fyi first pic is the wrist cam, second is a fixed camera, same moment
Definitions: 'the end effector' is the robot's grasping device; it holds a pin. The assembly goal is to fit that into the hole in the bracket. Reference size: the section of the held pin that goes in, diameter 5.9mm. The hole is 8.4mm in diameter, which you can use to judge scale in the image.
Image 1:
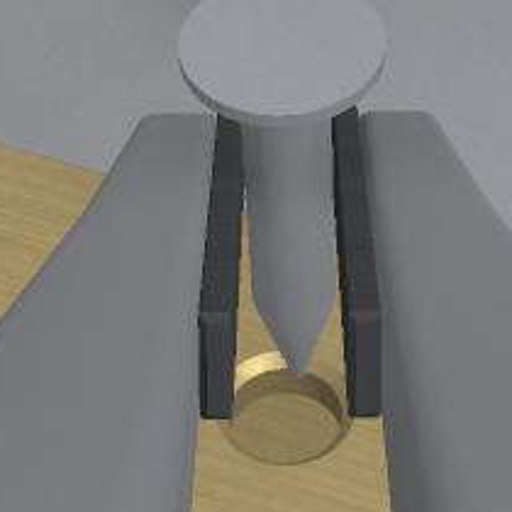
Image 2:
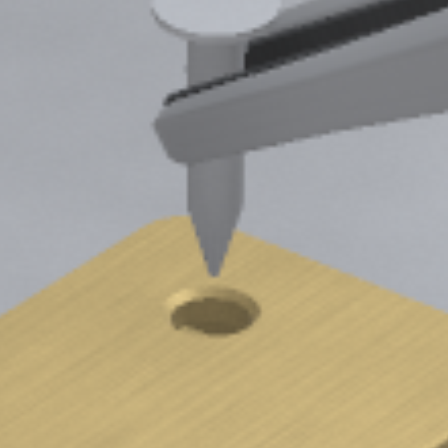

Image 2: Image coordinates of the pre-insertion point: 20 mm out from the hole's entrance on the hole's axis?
[212, 144]
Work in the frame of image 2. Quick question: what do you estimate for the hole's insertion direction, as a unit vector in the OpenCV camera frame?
[0.05, 0.86, 0.51]
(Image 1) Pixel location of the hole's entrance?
[285, 406]
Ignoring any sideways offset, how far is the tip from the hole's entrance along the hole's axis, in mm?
4 mm
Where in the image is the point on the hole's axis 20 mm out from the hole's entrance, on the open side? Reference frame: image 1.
[283, 218]
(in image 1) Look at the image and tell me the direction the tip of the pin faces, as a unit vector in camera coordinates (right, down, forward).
[0.03, 0.78, 0.62]
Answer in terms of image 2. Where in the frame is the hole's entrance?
[211, 311]
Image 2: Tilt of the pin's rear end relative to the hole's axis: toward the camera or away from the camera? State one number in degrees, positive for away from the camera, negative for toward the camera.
-2
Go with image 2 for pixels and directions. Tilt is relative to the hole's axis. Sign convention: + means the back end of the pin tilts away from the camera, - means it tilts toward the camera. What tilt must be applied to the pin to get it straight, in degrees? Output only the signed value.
+2
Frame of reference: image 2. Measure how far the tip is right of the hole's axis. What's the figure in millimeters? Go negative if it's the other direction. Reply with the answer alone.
0
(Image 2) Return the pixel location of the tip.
[214, 275]
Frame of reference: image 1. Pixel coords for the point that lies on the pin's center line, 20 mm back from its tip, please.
[288, 181]
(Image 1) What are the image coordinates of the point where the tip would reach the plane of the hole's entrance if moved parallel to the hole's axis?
[298, 406]
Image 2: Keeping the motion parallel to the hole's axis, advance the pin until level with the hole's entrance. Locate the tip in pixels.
[213, 306]
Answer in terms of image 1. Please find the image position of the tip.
[298, 373]
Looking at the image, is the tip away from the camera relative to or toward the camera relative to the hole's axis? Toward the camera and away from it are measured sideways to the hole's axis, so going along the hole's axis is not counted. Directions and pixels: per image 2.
away
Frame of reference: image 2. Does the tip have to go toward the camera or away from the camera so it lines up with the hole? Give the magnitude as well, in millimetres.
1 mm toward
